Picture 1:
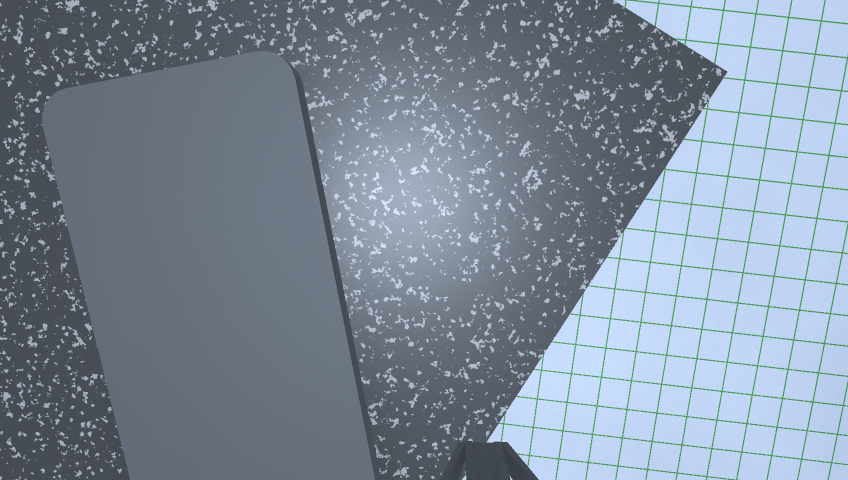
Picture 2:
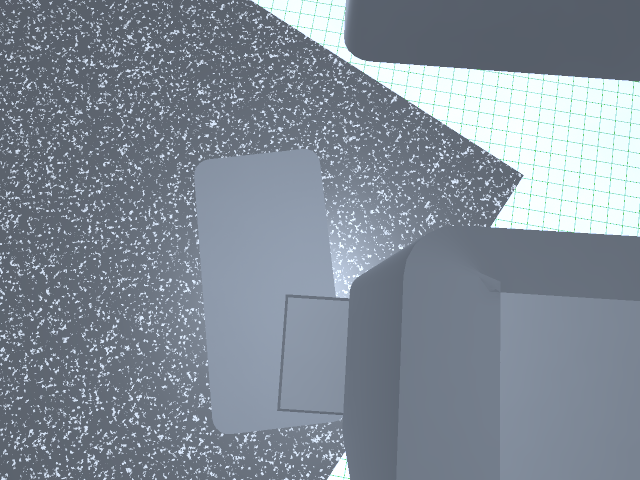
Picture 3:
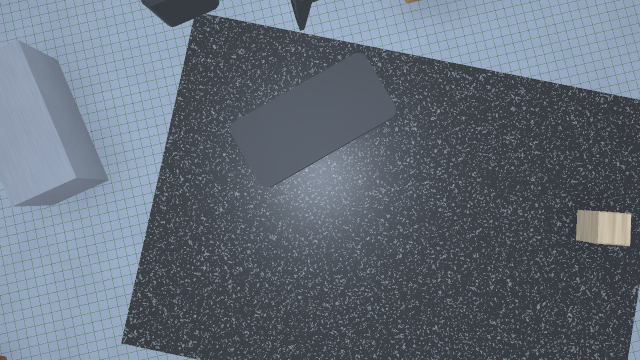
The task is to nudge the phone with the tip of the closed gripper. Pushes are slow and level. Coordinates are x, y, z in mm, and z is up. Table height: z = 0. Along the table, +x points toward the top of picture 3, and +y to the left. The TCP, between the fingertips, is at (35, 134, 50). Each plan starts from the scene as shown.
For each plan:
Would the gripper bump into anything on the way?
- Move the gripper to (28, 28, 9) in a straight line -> No
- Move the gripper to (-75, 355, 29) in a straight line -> Yes
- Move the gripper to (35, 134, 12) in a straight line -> No
